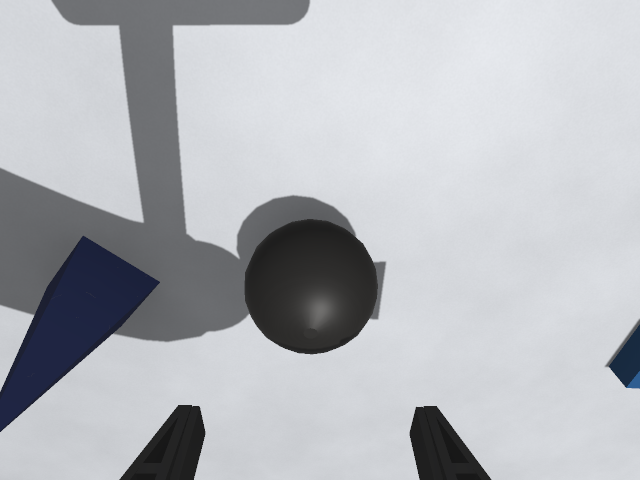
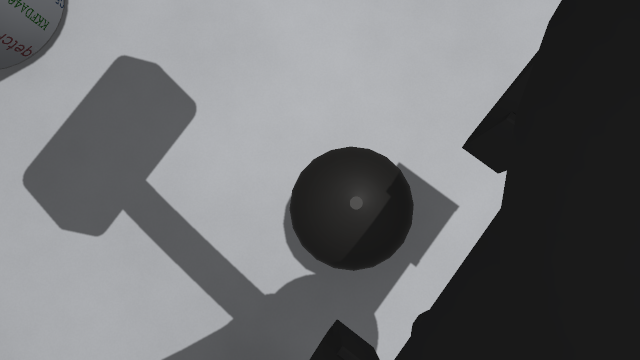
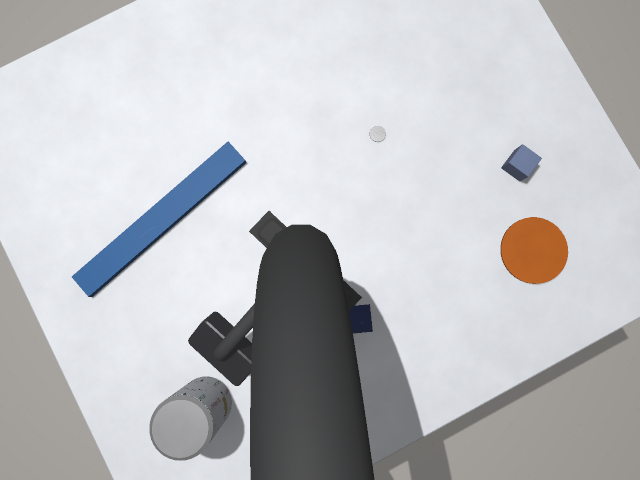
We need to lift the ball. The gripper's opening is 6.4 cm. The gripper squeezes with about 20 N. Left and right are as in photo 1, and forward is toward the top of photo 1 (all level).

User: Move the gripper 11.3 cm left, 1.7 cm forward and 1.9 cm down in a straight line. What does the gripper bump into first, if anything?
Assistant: The pyramid
